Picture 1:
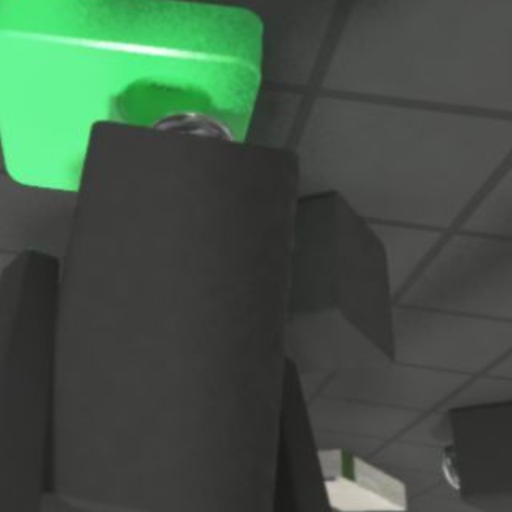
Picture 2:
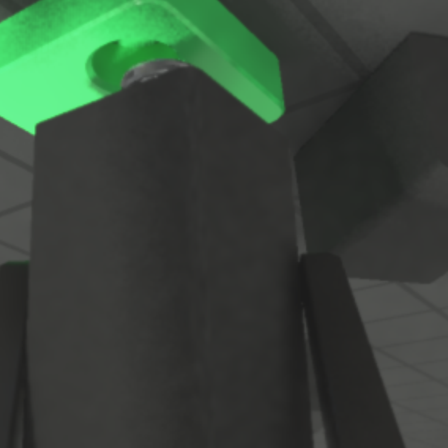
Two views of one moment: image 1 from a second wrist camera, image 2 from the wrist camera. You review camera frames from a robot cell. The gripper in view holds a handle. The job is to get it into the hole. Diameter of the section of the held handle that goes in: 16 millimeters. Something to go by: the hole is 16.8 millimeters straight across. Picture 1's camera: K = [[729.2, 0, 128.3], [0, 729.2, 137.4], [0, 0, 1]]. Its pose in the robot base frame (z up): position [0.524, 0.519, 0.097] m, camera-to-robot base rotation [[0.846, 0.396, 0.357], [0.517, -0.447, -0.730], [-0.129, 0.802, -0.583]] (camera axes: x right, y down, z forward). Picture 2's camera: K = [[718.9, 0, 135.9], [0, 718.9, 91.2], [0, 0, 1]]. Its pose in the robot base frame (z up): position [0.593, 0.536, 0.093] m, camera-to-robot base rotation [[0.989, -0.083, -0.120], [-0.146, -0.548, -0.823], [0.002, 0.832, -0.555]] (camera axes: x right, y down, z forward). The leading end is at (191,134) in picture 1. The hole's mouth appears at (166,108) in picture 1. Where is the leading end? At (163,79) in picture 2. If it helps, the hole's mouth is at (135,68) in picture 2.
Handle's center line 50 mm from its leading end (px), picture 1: (152,411)
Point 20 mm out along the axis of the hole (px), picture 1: (154,200)
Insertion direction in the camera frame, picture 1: [0.13, -0.80, 0.58]
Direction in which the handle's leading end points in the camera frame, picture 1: [0.16, -0.82, 0.55]
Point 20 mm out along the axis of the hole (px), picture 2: (135,161)
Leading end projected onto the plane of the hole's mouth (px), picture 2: (162,62)
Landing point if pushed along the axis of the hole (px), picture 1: (193,117)
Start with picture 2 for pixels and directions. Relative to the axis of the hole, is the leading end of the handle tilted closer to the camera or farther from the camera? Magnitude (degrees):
Closer, 2.8°
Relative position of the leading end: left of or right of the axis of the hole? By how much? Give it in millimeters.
Right, 5.2 mm
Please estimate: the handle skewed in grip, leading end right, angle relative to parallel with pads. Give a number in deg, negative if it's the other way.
+0.5
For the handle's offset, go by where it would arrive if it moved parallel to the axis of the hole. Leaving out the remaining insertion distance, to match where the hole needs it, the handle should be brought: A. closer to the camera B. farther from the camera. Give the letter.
B
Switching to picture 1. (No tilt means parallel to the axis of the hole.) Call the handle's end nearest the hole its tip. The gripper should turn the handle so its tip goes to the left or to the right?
So the tip goes to the left.
